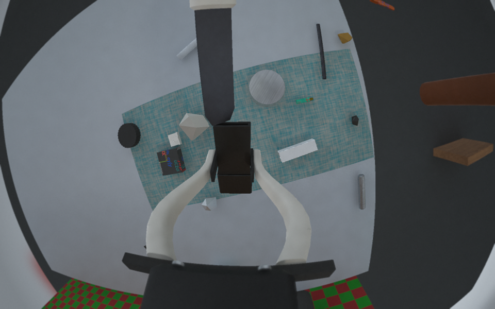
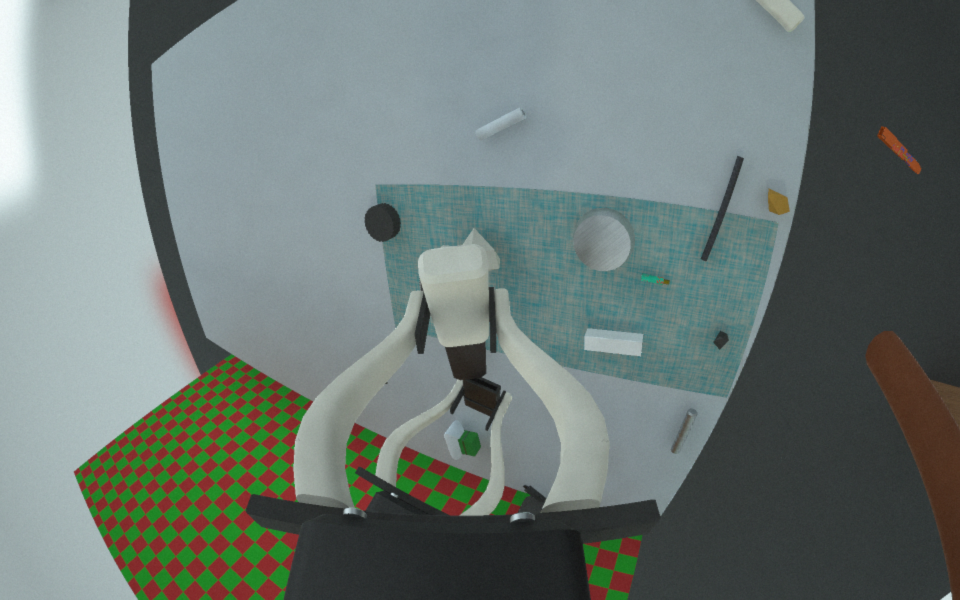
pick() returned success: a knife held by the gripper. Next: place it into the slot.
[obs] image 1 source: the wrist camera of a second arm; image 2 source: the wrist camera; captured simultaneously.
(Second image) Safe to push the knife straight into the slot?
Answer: Not yet. Turn the knife 33 degrees clockwise, as seen from its tail end. Shift the knife 7 mm right and 2 mm closer to the camera. Then push it straight in.
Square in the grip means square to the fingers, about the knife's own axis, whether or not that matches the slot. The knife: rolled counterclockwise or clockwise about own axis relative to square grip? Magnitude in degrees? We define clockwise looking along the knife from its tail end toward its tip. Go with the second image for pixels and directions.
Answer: counterclockwise, 7 degrees
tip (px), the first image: (221, 122)
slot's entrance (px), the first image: (231, 123)
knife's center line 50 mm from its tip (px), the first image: (215, 46)
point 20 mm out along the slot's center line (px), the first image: (230, 96)
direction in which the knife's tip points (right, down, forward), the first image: [0.00, 0.76, 0.65]
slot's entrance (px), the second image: (481, 382)
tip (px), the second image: (470, 378)
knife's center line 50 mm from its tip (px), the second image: (466, 349)
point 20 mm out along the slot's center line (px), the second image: (481, 371)
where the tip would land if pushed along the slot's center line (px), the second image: (470, 379)
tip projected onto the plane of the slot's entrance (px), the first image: (221, 124)
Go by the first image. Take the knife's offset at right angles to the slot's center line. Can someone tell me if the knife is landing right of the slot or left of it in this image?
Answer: It's landing left of it.
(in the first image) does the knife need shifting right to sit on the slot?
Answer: yes
